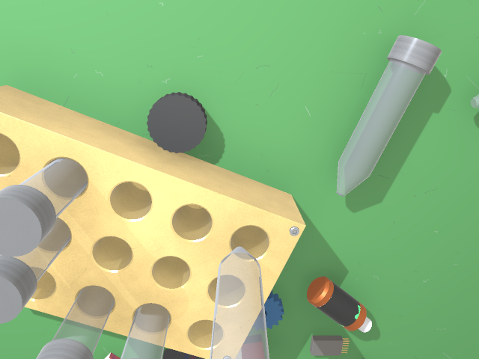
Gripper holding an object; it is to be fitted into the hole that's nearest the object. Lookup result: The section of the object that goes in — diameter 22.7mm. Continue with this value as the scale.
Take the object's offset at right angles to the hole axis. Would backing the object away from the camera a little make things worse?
No
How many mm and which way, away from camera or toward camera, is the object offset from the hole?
2 mm toward the camera.
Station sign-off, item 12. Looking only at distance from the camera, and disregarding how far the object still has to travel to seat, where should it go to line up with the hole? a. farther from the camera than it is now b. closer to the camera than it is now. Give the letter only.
a
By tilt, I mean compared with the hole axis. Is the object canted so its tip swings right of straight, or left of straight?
Right
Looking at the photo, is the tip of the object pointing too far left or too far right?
It's pointing too far right.
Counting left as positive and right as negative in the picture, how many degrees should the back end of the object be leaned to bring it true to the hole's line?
-3°
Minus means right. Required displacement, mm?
-7 mm
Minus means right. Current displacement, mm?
7 mm
